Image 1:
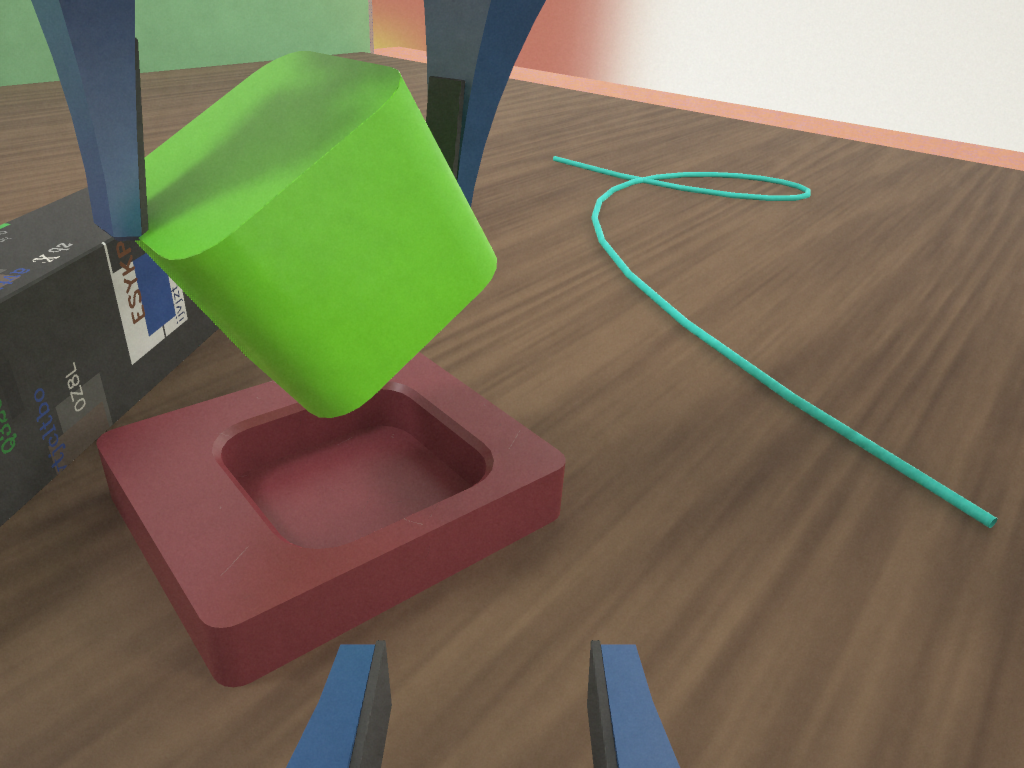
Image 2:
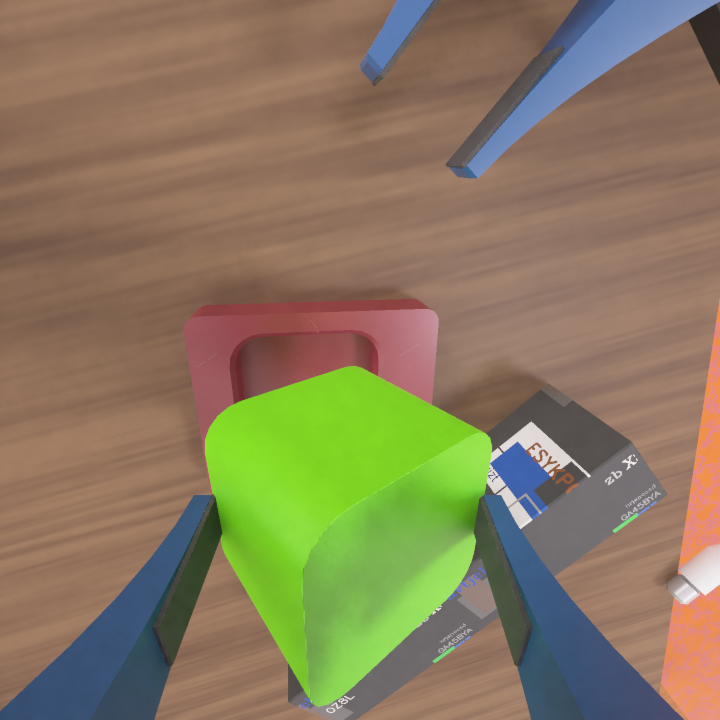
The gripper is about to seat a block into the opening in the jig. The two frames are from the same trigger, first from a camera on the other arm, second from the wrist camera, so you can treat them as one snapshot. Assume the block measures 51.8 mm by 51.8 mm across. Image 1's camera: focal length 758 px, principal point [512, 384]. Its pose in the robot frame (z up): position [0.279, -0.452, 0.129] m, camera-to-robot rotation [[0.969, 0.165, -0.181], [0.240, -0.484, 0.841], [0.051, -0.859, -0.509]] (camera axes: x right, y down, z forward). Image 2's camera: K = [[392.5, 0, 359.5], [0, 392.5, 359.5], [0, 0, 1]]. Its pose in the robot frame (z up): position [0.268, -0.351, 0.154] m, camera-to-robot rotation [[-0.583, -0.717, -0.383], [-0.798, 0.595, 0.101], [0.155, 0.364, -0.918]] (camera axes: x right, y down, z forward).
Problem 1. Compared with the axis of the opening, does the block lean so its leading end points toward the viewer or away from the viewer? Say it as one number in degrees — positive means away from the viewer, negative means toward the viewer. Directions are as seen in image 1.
+13
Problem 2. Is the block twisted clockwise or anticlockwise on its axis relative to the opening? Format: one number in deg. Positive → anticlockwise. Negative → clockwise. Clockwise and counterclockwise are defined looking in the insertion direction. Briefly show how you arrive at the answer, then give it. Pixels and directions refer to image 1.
Across its leading end, its midline runs from [276, 382] to [444, 228]
Matched to the opening, that would run from [275, 382] to [445, 228]
So it's rolled about 1° anticlockwise
Final answer: +1
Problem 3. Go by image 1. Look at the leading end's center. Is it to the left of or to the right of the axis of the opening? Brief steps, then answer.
Leading end at [363, 302], opening at [353, 451]
Gap along the axis ≈ 40.3 mm
Pushed straight in, it lands at [371, 449]
Its miss has a component of 17.7 px to the right
Scale that way ≈ 4.08 px/mm
Offset = 17.7 / 4.08 = 4.3 mm
Final answer: right
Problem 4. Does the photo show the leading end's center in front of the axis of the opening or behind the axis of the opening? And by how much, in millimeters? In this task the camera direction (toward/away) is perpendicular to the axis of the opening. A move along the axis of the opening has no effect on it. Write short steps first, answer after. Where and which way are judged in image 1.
Image 1: leading end at [363, 302], opening at [353, 451]
Image 2: leading end at [302, 461], opening at [310, 402]
Let g be the gap along the axis, d the offset away from image 1's camera, and s the offset to the right in image 1
s ≈ 4.3 mm
In image 1 it looks 32.9 mm out along the axis: 0.81 g + 0.58 d - 0.01 s = 32.9
In image 2 it looks -3.9 mm across the axis (right is positive): -0.5 d - 0.86 s = -3.9
Solving: g = 40.4 mm, d = 0.4 mm
Final answer: behind, 0.4 mm
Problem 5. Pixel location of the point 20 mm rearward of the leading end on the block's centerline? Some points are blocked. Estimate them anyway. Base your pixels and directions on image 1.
[314, 235]
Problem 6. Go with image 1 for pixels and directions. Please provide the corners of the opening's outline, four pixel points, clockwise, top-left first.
[205, 436], [389, 376], [504, 466], [303, 557]
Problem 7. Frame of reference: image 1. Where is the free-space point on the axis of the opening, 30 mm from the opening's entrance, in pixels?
[346, 344]
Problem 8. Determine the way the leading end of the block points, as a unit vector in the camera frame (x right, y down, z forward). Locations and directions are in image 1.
[0.37, 0.61, 0.70]
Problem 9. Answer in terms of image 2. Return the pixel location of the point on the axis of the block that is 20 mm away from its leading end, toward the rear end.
[343, 501]
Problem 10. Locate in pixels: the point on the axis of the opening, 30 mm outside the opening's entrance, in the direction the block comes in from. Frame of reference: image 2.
[314, 445]
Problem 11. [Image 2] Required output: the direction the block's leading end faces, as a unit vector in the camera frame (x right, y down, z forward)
[-0.63, -0.32, 0.70]
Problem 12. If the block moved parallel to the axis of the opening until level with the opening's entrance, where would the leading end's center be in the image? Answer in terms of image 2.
[300, 398]
